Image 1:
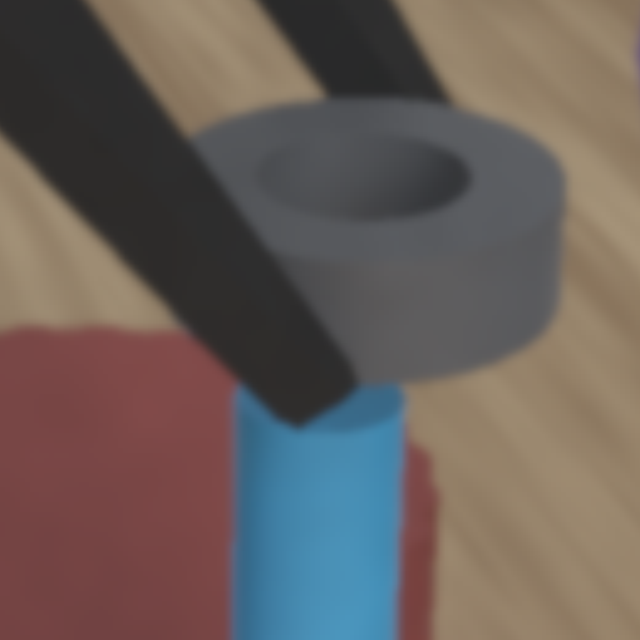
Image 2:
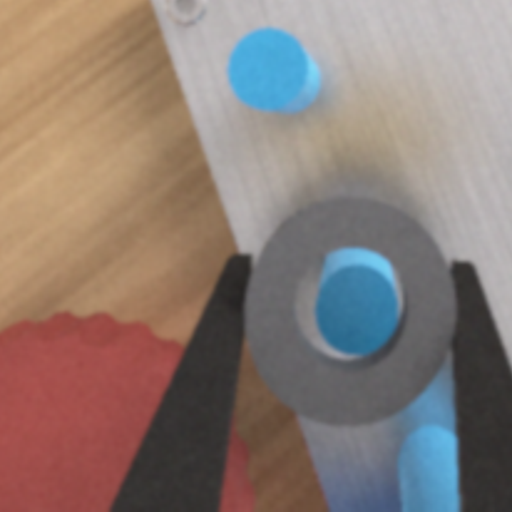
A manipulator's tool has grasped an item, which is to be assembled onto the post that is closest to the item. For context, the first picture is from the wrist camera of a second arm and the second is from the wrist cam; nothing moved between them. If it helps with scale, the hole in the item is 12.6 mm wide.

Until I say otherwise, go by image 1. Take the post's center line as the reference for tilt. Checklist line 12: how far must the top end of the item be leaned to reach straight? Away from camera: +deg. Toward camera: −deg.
2°
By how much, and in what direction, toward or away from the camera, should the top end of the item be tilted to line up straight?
2° away from the camera
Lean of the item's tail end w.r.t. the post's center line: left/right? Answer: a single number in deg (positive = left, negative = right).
0
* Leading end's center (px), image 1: [360, 296]
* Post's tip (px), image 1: [320, 395]
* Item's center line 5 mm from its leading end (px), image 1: [362, 220]
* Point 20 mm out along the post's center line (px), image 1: [328, 85]
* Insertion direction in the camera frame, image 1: [0.02, 0.90, 0.44]
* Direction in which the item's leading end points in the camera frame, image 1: [0.03, 0.88, 0.47]
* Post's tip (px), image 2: [356, 309]
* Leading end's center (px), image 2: [349, 299]
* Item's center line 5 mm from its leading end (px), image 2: [350, 305]
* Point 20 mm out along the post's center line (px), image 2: [356, 337]
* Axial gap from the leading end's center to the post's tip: 6.6 mm
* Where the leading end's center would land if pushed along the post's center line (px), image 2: [349, 292]
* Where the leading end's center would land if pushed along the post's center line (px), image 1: [356, 395]
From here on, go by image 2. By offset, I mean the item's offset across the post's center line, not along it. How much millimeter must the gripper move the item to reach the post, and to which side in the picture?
1.0 mm to the right
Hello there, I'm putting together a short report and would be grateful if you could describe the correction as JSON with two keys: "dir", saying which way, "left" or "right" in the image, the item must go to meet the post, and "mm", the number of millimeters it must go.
{"dir": "right", "mm": 1.0}
